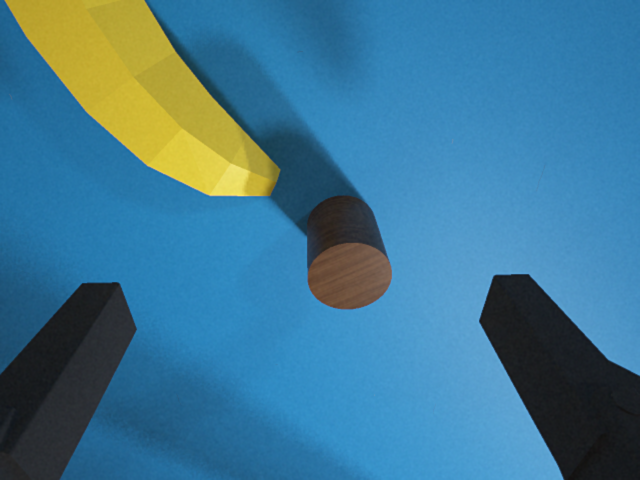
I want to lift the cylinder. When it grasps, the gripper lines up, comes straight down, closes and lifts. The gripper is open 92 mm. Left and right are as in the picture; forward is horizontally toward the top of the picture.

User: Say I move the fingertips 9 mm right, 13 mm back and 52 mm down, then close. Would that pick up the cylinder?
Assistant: Yes.

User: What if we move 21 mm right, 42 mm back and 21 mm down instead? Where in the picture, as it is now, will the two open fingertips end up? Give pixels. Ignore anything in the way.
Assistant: [241, 350] and [490, 343]

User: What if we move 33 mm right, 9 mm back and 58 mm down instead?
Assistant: [275, 222] and [501, 219]

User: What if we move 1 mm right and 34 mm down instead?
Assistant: [174, 235] and [448, 230]

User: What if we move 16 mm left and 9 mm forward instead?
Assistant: [48, 281] and [428, 273]
